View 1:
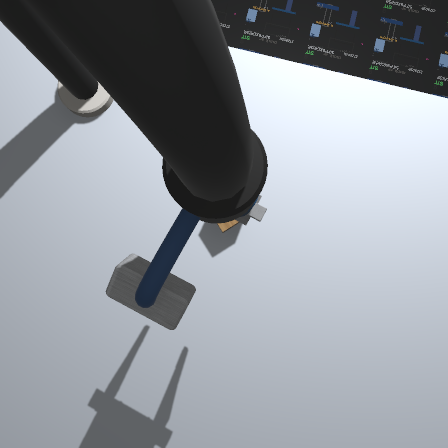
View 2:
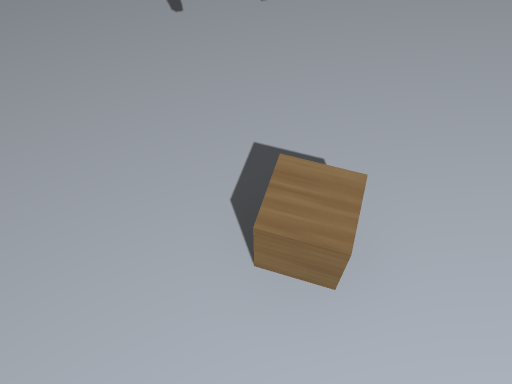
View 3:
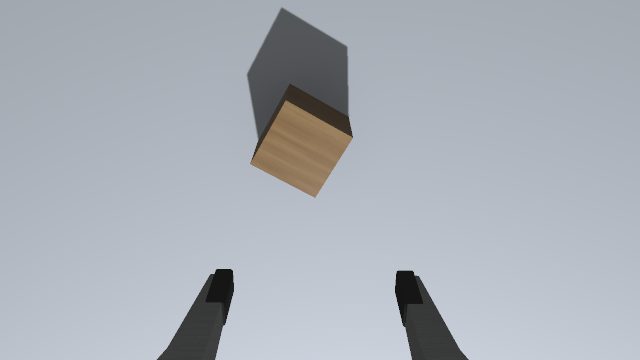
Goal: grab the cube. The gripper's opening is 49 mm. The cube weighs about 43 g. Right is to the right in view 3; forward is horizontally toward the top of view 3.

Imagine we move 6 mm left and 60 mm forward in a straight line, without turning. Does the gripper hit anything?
No
